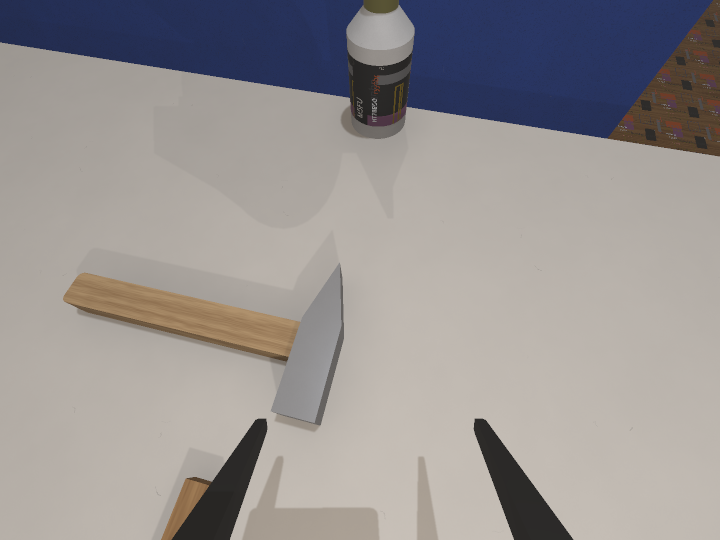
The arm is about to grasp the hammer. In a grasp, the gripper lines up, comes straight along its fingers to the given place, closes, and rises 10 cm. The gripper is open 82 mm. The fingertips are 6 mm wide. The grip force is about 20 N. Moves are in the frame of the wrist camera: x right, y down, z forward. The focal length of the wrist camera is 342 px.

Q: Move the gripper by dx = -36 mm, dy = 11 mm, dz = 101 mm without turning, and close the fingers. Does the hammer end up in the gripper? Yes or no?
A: Yes

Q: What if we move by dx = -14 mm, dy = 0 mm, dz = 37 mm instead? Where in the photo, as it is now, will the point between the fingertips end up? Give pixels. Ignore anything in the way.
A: [339, 390]

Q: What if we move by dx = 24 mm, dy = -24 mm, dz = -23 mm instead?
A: [443, 380]

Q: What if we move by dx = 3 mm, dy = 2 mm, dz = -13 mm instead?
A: [378, 443]

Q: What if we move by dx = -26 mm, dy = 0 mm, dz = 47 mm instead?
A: [318, 384]

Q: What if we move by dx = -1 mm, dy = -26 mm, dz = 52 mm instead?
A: [365, 333]

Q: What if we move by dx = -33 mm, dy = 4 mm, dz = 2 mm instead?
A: [287, 431]

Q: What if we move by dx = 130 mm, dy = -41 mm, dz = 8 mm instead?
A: [679, 318]

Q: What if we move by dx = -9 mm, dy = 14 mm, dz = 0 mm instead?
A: [345, 459]
